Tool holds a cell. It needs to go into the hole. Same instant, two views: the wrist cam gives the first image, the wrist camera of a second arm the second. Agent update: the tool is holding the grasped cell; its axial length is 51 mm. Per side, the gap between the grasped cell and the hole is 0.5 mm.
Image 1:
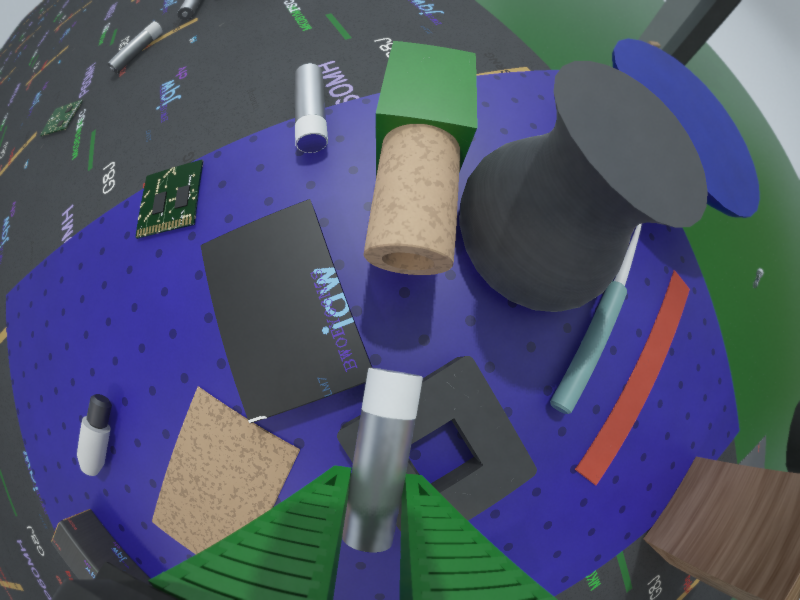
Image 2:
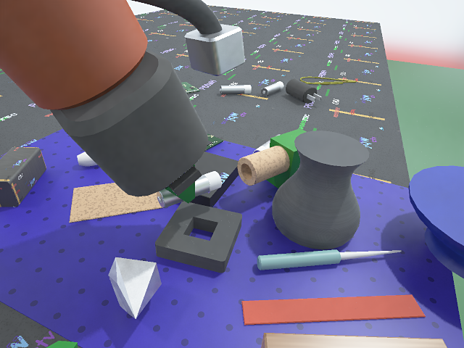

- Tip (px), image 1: (395, 371)
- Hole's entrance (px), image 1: (408, 262)
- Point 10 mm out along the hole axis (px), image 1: (404, 295)
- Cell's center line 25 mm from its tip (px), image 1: (380, 462)
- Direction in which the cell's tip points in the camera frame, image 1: [0.16, -0.97, 0.19]
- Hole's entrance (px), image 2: (246, 171)
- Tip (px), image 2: (217, 179)
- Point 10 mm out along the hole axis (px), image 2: (237, 175)
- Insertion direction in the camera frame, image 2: [0.80, -0.30, 0.53]
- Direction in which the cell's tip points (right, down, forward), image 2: [0.82, -0.29, 0.49]
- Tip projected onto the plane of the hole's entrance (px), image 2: (246, 168)
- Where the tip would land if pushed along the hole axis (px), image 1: (409, 258)

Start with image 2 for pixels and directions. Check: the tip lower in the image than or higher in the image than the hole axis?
Higher

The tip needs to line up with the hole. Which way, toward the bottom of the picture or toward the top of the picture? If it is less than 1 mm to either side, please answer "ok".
Down

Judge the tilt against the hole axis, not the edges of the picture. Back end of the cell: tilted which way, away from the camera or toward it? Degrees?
Away from the camera, 2°

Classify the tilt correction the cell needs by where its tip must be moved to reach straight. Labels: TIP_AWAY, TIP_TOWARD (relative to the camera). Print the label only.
TIP_AWAY

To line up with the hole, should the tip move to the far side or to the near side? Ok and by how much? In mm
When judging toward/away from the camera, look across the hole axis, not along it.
2.3 mm to the far side

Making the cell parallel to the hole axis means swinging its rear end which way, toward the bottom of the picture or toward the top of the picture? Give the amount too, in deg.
1° down

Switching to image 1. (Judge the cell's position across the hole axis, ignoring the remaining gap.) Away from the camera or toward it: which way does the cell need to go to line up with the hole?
away

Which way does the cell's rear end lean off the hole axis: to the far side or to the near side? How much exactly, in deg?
1° to the far side
